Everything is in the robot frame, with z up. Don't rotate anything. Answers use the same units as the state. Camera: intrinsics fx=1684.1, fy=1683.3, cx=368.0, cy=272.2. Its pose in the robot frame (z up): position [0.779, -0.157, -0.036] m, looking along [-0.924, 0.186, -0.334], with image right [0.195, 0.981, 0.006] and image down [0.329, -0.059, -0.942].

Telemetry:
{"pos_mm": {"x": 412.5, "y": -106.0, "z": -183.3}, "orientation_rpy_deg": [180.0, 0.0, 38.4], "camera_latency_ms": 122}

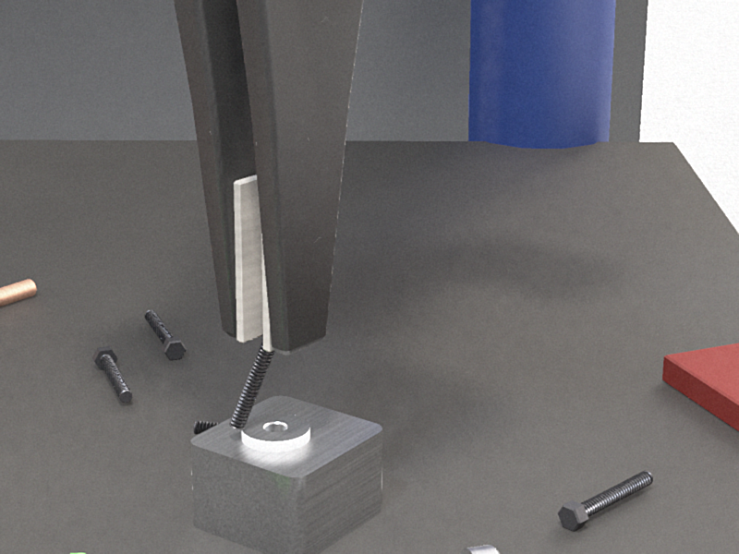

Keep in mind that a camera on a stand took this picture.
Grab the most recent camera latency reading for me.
122 ms
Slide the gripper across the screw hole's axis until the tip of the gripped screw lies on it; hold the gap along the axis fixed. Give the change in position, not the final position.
{"x": 0.1, "y": 9.5, "z": 0.0}
